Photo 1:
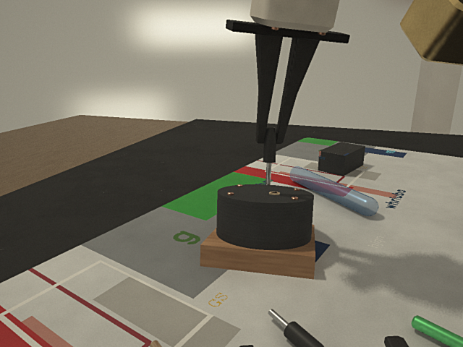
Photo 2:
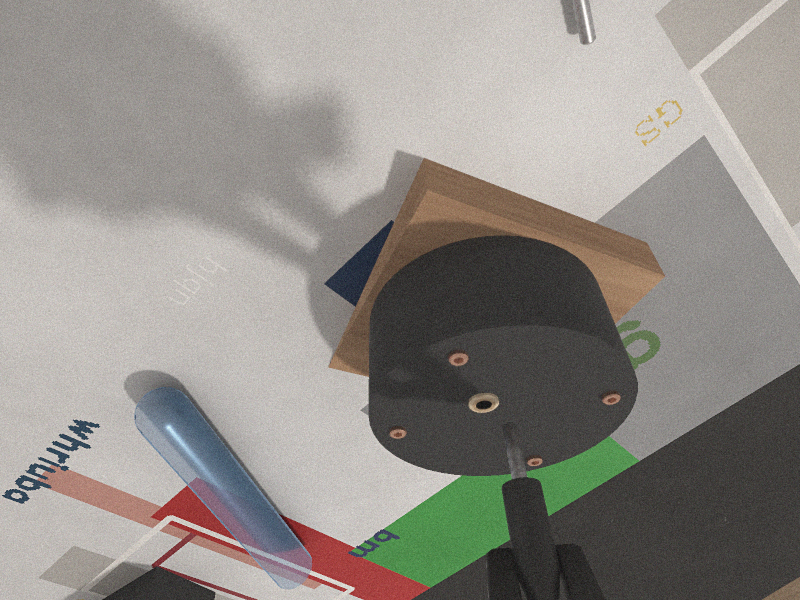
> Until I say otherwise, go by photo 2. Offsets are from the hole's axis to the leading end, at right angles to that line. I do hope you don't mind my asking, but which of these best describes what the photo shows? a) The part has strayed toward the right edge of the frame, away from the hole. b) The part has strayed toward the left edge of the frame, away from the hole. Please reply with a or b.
a
